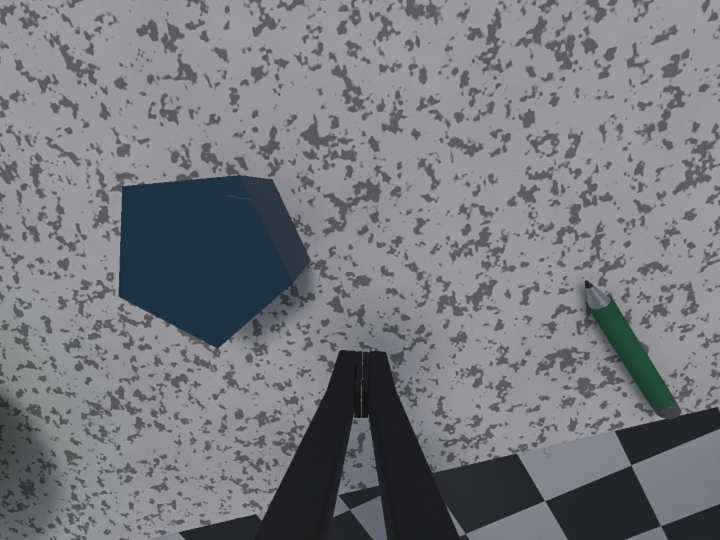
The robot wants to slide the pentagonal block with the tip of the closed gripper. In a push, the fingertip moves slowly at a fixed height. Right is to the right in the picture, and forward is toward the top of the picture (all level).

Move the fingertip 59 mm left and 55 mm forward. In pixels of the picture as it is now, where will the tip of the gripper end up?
(209, 233)

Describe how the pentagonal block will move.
It slides, and turns counterclockwise by about 20° (seen from above).

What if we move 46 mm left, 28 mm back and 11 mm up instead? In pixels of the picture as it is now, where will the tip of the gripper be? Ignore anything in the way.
(250, 436)

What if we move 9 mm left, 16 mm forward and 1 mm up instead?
(340, 329)

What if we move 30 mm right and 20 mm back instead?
(431, 404)

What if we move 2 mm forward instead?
(362, 358)

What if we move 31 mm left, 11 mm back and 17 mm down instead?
(300, 362)

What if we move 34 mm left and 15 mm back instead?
(285, 392)

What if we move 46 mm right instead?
(471, 363)
